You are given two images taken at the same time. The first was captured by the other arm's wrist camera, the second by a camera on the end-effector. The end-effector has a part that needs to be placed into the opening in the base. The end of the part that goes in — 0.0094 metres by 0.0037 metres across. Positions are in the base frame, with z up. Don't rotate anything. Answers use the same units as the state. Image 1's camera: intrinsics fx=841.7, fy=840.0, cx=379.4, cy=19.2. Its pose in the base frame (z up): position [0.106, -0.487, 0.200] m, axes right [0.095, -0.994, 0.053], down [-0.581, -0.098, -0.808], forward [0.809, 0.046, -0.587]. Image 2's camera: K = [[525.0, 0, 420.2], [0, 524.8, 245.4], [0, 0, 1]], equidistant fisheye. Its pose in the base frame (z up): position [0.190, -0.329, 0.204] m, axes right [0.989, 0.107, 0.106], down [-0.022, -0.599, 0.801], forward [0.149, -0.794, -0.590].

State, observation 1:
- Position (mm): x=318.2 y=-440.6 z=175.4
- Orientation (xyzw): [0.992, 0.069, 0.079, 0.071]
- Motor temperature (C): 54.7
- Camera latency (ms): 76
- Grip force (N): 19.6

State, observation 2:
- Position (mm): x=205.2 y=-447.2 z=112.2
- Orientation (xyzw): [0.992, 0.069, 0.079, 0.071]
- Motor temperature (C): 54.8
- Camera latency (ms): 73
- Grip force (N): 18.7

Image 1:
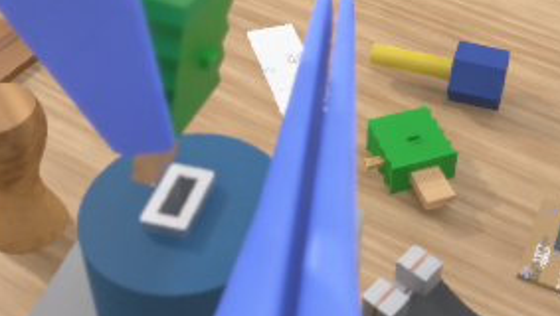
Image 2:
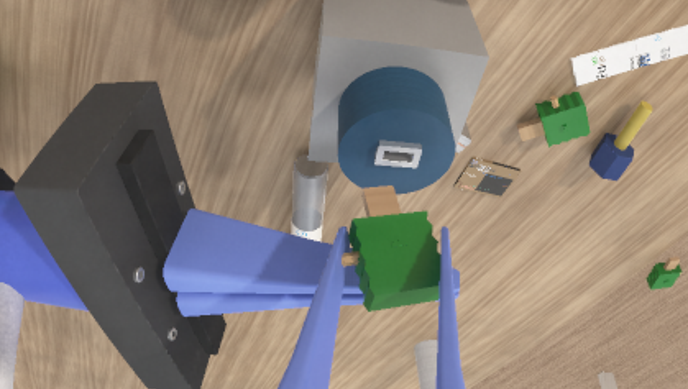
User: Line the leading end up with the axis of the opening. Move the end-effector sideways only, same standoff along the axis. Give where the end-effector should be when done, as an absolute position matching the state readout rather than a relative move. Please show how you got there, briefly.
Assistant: Now at x=205.2 y=-447.2 z=112.2
Move by x=7.7 y=-0.4 z=0.0
x: 205.2 + 7.7 = 212.9
y: -447.2 - 0.4 = -447.6
z: 112.2 + 0.0 = 112.2
Answer: x=212.9 y=-447.6 z=112.2
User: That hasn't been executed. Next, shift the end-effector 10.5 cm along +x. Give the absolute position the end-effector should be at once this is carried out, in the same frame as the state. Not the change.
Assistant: x=310.2 y=-447.2 z=112.2
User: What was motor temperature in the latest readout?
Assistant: 54.8 C
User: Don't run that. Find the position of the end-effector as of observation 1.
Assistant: x=318.2 y=-440.6 z=175.4
